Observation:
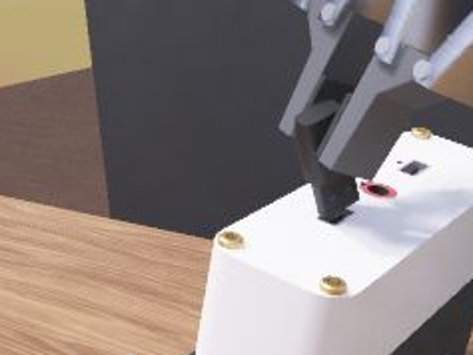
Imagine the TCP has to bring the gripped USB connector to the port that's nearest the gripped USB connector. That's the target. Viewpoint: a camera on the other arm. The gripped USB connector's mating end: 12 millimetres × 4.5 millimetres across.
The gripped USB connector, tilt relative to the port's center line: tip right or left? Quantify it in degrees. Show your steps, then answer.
Tip at (339, 206)
30 mm back along its center line: (318, 116)
If it were straight, that would be at (362, 106)
The difference has a component of 40.3 px left
At about 3.78 px/mm, that's 40.3 / 3.78 = 10.7 mm
Its back end leans asin(10.7 / 30) = 21° that way, so its tip points right
Answer: right, 21°

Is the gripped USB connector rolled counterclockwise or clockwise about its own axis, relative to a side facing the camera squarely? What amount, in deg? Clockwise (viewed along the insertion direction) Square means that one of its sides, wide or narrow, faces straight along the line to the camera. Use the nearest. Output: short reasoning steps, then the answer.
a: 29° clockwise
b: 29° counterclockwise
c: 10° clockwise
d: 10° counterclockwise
Across its tip, its midline runs from (322, 217) to (356, 196)
Square to the camera, that would run from (318, 211) to (360, 202)
So it's rolled about 29° counterclockwise
Answer: b

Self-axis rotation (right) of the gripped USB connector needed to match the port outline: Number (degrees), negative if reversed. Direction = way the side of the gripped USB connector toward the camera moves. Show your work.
Across its tip, its midline runs from (322, 217) to (356, 196)
Matched to the port, that would run from (329, 219) to (349, 194)
So it's rolled about 25° left
Answer: 25

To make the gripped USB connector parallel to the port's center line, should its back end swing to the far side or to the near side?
far side
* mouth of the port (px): (337, 215)
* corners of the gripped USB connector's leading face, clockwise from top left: (317, 214), (351, 193), (361, 199), (326, 220)
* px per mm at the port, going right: 3.6
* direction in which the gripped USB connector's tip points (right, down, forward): [0.23, 0.76, 0.61]
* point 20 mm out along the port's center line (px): (352, 150)
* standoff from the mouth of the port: 2.7 mm
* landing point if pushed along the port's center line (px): (337, 215)
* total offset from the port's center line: 0.0 mm
